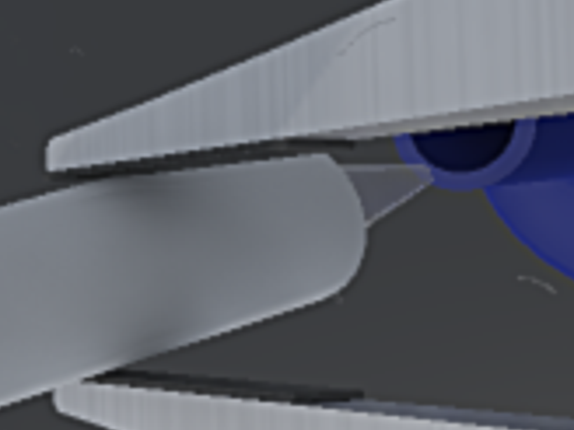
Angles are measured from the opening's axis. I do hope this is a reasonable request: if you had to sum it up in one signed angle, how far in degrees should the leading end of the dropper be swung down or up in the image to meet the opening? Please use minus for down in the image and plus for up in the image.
-8°
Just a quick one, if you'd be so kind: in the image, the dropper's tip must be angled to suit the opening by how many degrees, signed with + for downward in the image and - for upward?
+8°
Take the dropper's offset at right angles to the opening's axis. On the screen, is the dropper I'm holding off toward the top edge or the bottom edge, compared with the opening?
bottom
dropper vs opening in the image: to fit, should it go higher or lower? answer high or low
high
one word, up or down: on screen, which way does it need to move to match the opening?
up
